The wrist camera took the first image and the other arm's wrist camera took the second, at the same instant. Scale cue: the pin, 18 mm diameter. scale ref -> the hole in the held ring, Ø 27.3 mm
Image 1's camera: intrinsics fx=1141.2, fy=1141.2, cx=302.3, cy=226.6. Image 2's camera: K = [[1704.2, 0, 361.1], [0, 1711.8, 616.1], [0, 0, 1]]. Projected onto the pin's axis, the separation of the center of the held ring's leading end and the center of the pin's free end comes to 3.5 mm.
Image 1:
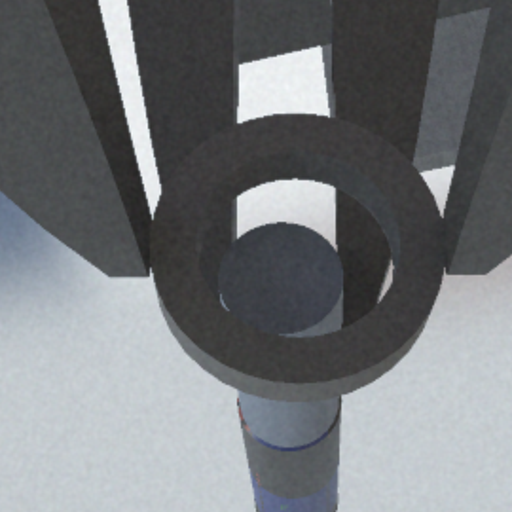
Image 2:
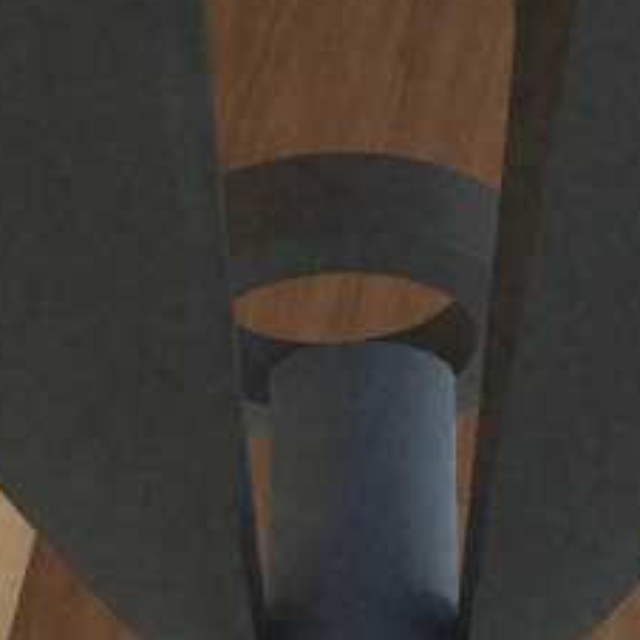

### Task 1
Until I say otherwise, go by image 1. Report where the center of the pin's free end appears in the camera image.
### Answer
(280, 276)
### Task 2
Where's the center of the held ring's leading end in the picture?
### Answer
(296, 265)
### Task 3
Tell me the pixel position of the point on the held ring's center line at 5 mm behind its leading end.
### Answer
(297, 251)
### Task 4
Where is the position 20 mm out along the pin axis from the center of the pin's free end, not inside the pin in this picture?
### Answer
(275, 207)
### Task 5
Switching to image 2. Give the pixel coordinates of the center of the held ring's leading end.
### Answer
(338, 349)
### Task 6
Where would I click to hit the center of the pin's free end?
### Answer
(361, 382)
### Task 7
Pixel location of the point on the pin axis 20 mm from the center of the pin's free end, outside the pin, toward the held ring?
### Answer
(361, 198)
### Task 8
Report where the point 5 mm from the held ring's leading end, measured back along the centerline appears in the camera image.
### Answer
(335, 304)
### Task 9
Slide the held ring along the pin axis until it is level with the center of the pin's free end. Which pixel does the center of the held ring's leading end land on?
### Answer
(338, 382)
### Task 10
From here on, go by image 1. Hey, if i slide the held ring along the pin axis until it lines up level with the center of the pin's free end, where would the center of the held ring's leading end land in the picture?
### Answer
(296, 276)
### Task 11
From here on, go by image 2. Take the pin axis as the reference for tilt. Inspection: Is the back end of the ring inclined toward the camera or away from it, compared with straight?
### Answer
The back end is inclined 4° away from the camera.
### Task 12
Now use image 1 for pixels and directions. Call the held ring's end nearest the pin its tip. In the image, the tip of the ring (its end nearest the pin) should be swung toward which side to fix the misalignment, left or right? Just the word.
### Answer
right
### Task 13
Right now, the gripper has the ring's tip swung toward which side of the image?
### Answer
Left
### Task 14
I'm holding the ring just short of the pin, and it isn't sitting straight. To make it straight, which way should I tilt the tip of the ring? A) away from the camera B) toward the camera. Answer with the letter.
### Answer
B
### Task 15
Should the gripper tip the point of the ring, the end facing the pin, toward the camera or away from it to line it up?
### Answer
Toward the camera
